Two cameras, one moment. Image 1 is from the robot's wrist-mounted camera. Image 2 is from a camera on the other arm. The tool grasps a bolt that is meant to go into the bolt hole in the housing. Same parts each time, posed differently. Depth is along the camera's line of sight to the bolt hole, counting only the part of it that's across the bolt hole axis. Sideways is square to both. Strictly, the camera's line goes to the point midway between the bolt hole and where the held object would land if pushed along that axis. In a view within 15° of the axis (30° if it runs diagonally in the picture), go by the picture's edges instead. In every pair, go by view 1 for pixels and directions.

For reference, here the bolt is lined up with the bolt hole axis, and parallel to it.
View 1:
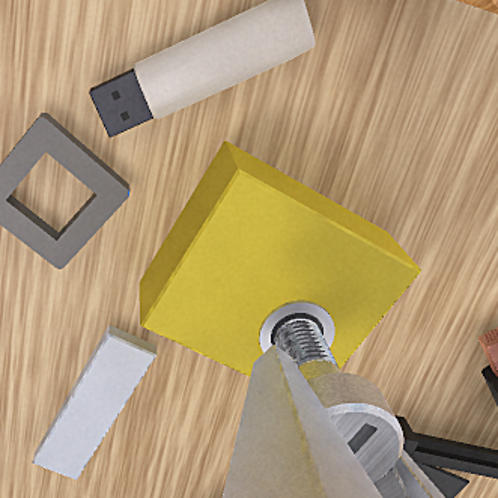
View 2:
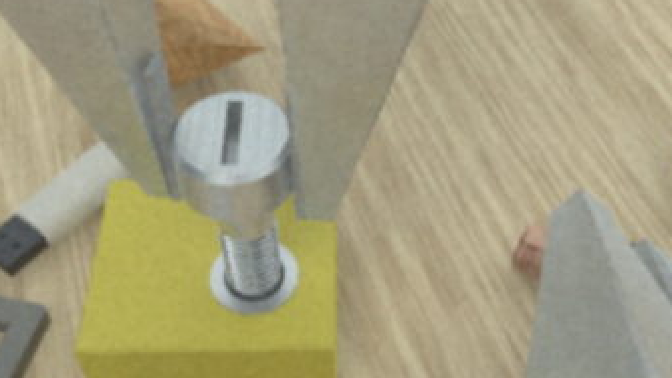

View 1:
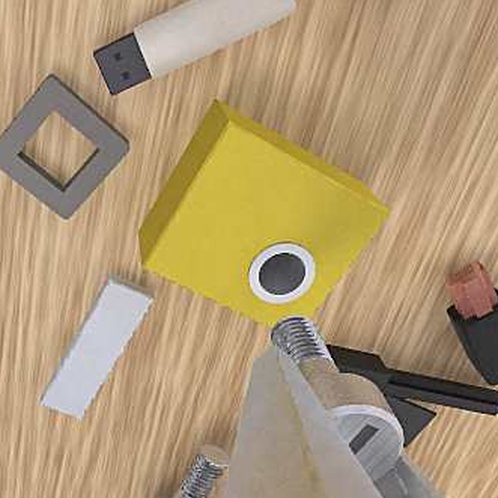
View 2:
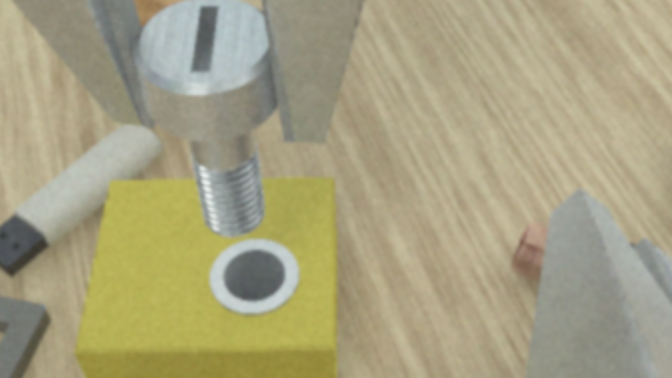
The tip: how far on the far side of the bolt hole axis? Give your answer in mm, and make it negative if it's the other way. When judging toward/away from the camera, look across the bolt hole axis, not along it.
+1.3
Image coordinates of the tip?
(292, 333)
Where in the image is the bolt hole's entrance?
(282, 274)
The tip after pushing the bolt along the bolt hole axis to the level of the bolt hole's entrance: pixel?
(270, 284)
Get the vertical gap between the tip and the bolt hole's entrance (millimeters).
26.9

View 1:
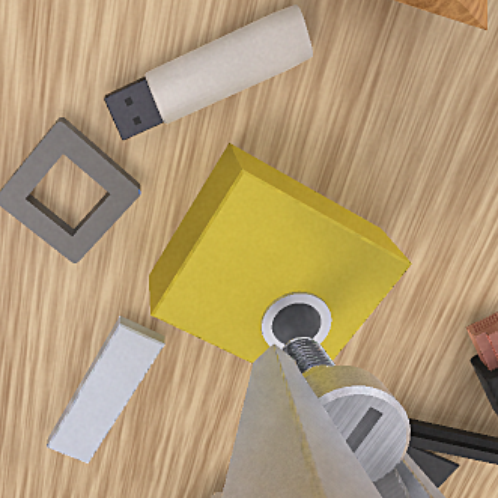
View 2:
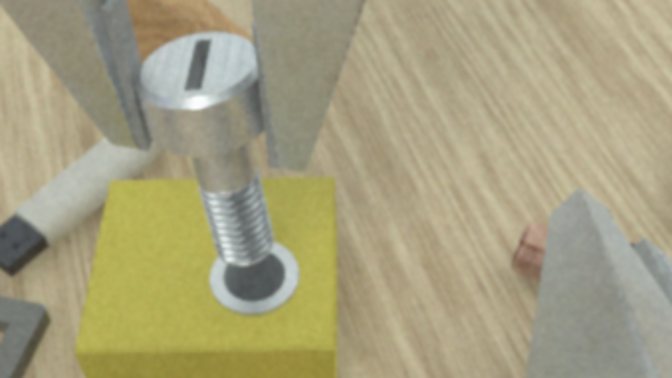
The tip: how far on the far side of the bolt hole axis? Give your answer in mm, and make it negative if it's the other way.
+1.0
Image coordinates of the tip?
(301, 357)
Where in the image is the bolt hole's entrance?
(296, 324)
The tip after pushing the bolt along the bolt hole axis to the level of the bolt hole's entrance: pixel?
(290, 330)
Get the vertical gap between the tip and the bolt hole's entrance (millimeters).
13.8
